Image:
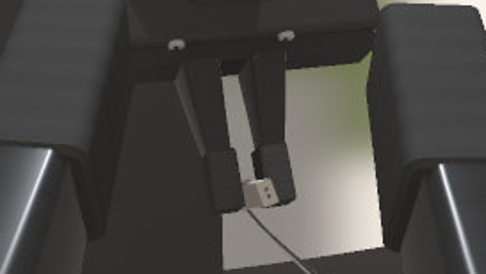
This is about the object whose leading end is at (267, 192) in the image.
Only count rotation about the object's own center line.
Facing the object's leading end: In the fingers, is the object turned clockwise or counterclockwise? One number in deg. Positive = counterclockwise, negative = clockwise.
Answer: +13
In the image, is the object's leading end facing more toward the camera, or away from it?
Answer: toward
